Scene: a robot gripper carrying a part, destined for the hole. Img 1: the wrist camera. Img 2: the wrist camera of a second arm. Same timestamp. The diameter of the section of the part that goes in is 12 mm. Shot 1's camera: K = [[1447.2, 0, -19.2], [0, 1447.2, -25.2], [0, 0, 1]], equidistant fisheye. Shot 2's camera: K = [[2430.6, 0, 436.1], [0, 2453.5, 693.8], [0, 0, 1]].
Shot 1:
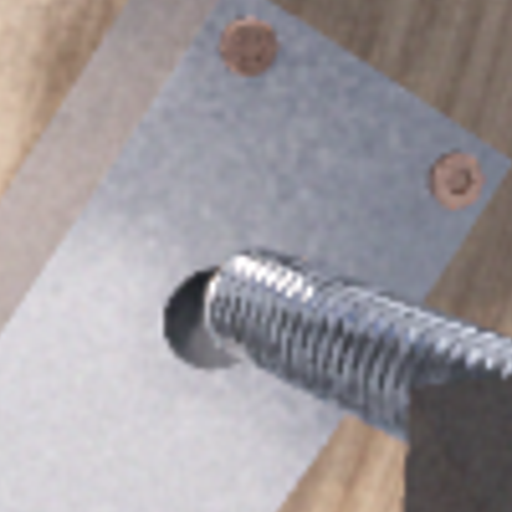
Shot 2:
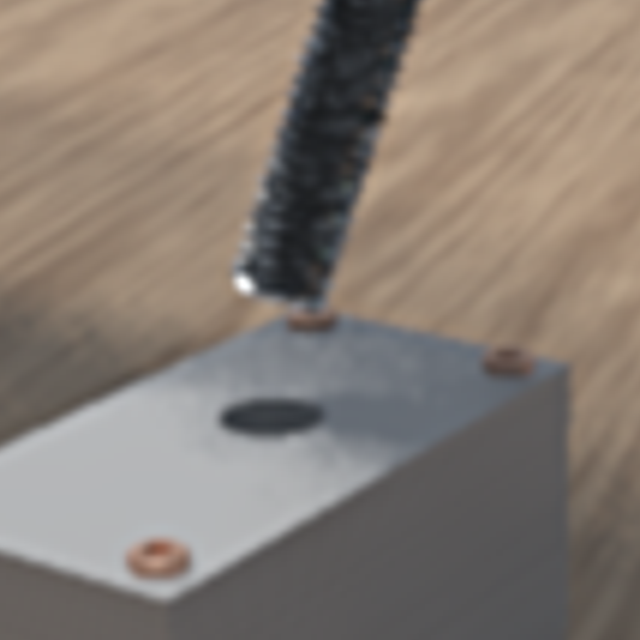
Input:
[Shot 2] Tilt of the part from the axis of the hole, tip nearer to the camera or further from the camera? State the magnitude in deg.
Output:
0 degrees
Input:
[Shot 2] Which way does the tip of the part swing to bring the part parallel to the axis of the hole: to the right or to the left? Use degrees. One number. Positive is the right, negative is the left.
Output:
20
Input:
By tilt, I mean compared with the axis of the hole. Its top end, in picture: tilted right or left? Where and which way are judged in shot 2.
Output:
right
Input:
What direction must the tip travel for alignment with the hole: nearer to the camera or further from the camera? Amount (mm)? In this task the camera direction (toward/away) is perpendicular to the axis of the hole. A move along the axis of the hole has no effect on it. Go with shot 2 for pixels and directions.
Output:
Nearer, 6.3 mm
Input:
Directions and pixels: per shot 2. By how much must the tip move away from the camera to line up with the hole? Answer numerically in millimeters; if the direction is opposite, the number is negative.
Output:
-6.3
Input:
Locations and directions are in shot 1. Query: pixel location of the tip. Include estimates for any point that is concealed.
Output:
(250, 300)
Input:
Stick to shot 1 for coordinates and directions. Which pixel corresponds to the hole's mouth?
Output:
(216, 319)
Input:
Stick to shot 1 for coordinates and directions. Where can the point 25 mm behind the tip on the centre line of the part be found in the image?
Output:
(398, 365)
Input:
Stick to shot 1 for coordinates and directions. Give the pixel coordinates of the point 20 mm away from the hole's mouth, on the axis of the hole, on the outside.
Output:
(256, 382)
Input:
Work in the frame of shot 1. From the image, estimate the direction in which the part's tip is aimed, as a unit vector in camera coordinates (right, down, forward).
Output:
[-0.37, -0.05, 0.93]
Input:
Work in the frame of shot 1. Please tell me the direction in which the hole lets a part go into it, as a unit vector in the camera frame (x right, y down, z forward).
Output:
[-0.04, -0.09, 0.99]
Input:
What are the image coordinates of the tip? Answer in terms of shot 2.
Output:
(278, 291)
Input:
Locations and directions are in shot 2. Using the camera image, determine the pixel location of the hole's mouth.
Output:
(271, 416)
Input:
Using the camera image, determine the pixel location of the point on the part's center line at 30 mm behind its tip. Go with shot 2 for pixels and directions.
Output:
(358, 40)
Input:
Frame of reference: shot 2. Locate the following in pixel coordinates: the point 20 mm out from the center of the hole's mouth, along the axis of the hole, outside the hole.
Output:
(264, 248)
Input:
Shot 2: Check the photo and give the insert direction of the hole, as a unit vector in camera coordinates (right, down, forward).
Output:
[0.01, 0.88, 0.47]
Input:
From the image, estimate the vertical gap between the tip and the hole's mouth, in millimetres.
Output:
12.8 mm
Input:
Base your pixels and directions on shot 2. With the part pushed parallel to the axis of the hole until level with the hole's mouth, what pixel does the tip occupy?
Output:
(282, 396)
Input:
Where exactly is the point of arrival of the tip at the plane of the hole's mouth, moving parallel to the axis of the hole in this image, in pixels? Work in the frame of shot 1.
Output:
(225, 265)
